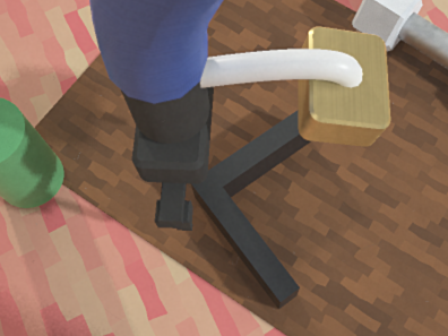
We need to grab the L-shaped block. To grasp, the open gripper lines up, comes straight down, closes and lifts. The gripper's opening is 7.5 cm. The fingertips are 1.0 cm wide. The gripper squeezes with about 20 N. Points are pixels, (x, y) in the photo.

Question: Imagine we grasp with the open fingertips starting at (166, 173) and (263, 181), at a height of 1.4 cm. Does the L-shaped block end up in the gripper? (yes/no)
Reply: yes
